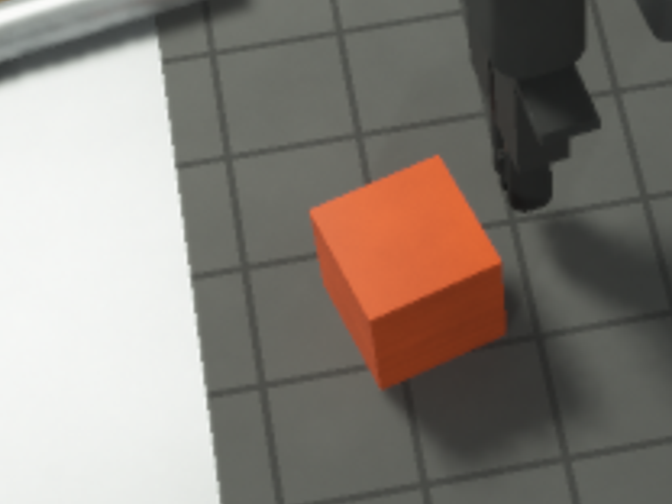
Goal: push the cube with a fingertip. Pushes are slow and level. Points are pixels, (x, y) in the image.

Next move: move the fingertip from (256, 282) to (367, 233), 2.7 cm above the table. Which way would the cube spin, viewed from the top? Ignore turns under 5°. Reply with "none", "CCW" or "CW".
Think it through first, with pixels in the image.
In the image, it goes mostly right.
The center of mass is at (409, 273).
The push's line passes above the center of mass.
Pushing right, above the center of mass, turns it clockwise.
Answer: CW
